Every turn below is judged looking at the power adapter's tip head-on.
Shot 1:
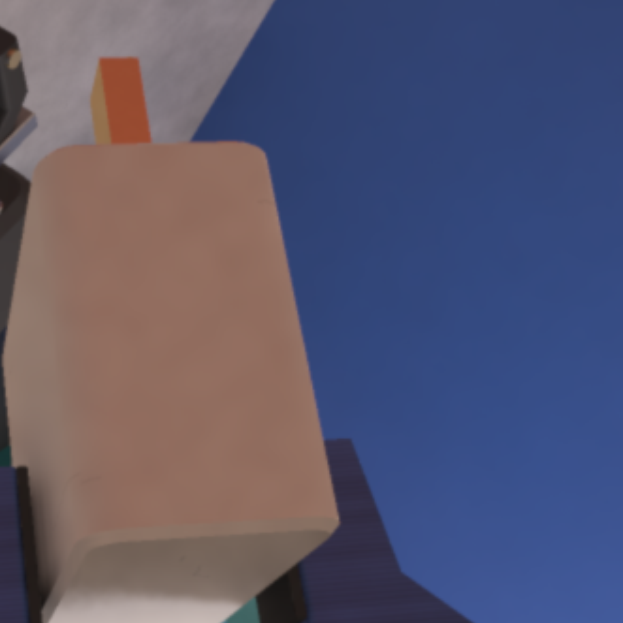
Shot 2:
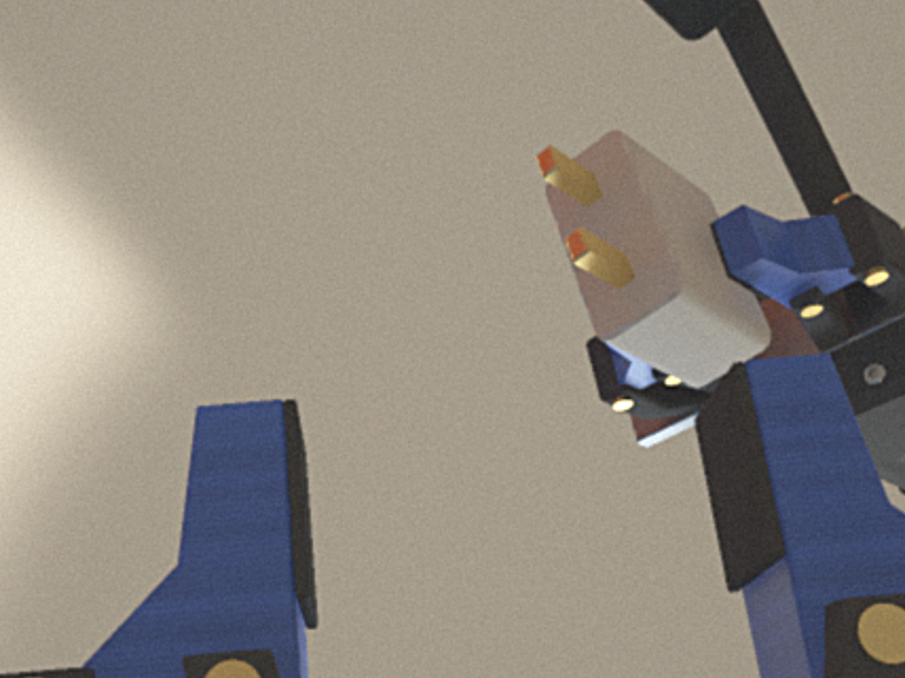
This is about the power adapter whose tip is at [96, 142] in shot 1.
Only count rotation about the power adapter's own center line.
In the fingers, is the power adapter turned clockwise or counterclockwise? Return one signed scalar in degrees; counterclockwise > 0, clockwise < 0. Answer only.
+5.3
